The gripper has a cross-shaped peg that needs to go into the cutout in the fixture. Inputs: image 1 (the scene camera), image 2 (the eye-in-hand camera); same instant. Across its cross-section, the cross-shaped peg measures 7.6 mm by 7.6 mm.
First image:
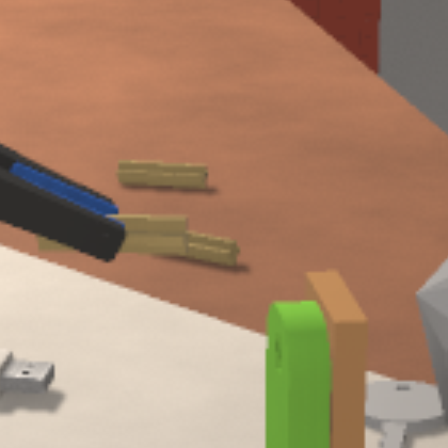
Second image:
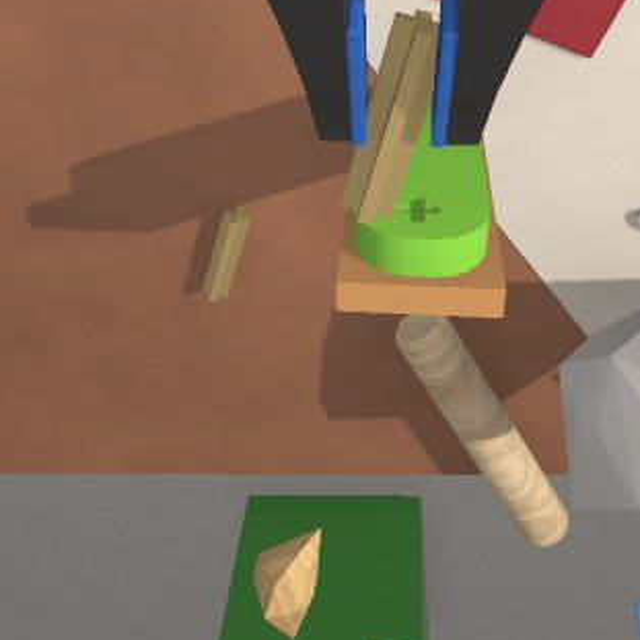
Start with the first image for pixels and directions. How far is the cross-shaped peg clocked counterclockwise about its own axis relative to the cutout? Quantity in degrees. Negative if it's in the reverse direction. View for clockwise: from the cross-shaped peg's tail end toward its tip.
0

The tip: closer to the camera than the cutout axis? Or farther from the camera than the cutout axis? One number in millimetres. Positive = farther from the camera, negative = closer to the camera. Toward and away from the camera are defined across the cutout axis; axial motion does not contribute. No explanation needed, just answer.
-18

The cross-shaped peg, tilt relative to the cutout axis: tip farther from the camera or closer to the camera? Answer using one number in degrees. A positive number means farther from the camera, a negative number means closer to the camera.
-13

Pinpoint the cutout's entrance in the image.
(278, 352)

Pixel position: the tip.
(186, 235)

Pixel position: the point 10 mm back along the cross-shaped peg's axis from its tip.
(137, 234)

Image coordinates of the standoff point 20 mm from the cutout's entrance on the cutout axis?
(184, 357)

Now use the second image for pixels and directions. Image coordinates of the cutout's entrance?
(417, 208)

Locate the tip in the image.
(365, 208)

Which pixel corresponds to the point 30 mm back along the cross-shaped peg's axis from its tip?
(424, 22)

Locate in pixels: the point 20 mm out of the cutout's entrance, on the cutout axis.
(422, 116)

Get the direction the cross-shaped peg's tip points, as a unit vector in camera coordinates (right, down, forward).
[-0.24, 0.84, 0.49]

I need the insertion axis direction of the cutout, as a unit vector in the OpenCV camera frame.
[0.00, 0.87, 0.49]

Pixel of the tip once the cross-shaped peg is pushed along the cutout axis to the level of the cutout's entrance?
(364, 317)

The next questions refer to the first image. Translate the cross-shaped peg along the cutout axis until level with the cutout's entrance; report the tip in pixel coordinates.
(287, 230)
